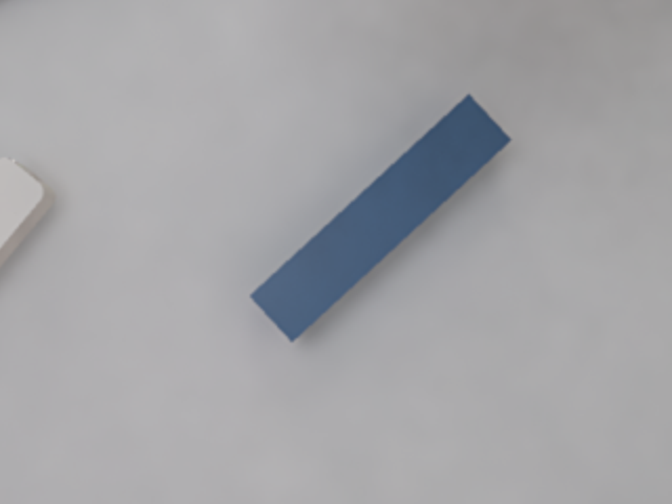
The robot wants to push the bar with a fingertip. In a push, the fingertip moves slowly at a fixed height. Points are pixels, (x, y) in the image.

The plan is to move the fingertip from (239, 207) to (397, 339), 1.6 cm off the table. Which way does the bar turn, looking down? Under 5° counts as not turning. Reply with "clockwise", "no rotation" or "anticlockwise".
anticlockwise
